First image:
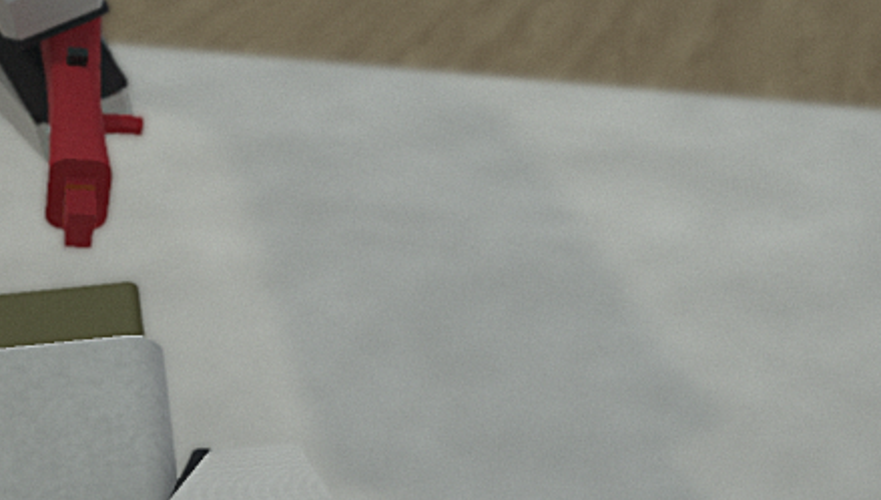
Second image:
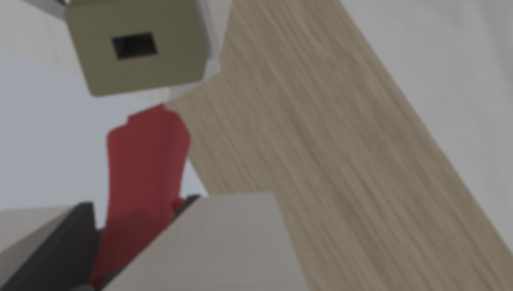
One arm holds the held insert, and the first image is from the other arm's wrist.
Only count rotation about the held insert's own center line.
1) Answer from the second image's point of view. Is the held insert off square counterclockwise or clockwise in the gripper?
Counterclockwise
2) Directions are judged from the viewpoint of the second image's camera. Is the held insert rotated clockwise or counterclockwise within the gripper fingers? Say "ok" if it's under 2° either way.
Counterclockwise
